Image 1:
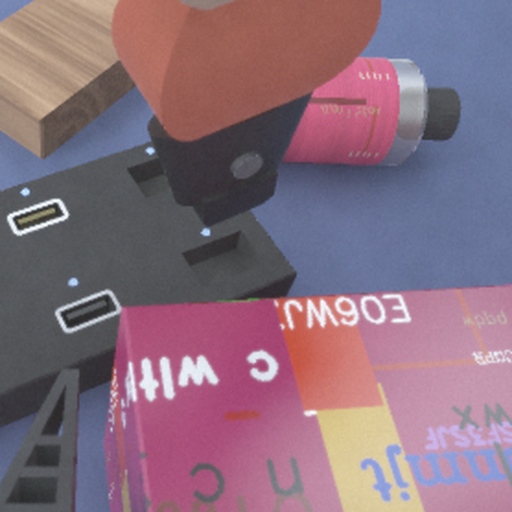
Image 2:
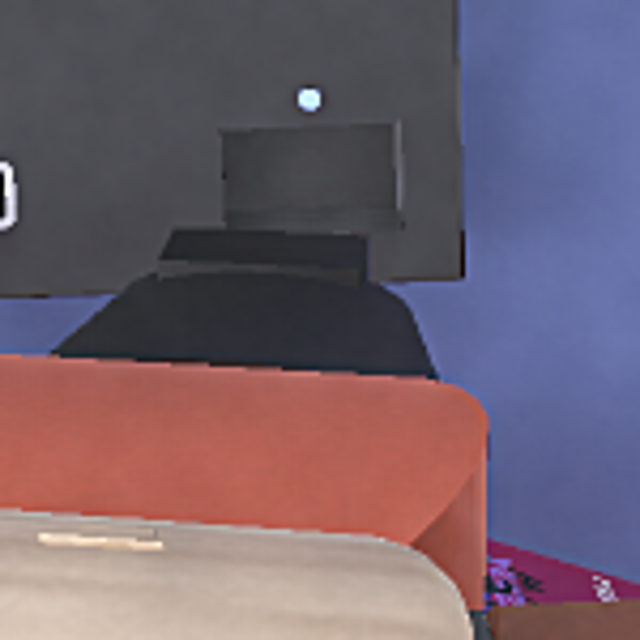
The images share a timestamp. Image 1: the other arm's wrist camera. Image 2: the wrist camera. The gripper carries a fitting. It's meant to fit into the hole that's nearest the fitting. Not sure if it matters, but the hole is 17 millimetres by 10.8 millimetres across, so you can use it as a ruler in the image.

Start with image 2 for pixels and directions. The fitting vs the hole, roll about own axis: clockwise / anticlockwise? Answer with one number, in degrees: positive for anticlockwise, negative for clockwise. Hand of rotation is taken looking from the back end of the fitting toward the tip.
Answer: -2

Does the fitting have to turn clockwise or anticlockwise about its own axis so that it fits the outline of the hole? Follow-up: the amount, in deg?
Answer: anticlockwise, 2°

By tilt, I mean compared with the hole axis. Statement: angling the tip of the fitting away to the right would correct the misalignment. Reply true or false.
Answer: false

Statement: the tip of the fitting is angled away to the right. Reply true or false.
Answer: true

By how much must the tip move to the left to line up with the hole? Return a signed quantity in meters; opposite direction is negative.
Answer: -0.004

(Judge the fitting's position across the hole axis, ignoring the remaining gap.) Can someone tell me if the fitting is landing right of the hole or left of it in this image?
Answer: It's landing left of it.
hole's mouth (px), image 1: (223, 258)
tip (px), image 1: (226, 202)
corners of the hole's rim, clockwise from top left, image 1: (181, 253), (241, 230), (265, 263), (204, 288)
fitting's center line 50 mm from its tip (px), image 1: (244, 14)
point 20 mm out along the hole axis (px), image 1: (240, 206)
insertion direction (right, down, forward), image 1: [-0.04, 0.58, 0.81]
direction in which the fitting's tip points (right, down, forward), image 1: [0.10, 0.53, 0.85]
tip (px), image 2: (275, 274)
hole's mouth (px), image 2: (312, 181)
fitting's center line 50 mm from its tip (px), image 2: (178, 566)
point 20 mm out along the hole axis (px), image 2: (325, 253)
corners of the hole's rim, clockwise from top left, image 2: (220, 130), (401, 122), (404, 231), (225, 238)
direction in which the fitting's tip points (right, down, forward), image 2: [0.18, -0.20, 0.96]
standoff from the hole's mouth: 0.024 m
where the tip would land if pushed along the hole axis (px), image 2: (266, 185)
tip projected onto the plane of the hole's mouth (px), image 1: (208, 265)
